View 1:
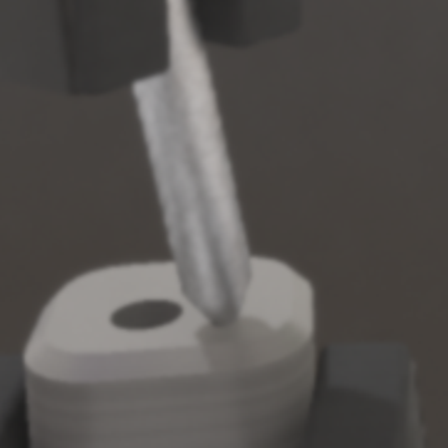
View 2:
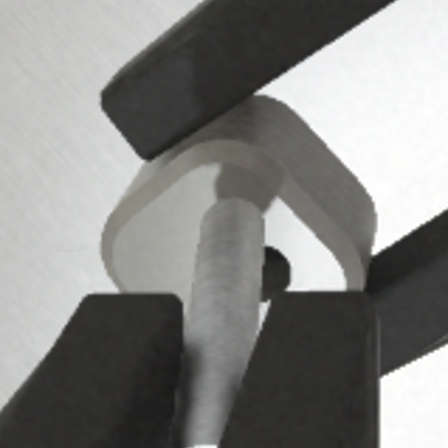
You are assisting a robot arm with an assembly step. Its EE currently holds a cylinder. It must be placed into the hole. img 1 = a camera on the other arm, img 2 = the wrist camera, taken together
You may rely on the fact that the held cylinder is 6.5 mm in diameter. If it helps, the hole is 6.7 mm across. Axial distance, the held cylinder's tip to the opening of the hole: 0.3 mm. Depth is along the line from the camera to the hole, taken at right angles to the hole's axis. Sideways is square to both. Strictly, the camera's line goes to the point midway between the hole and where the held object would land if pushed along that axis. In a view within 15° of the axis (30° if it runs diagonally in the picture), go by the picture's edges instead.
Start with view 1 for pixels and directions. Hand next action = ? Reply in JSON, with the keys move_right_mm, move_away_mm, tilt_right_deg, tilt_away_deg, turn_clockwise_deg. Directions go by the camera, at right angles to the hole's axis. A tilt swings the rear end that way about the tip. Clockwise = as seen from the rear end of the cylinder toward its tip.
{"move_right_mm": -7.1, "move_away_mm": 3.9, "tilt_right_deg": 9, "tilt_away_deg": 3, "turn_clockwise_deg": 0}
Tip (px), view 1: (225, 319)
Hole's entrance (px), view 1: (146, 314)
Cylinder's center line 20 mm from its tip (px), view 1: (180, 119)
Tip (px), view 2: (235, 207)
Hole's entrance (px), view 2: (260, 273)
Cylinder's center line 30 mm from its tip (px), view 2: (217, 377)
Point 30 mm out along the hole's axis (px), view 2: (197, 435)
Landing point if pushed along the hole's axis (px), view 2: (235, 206)
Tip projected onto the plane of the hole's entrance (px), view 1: (225, 323)
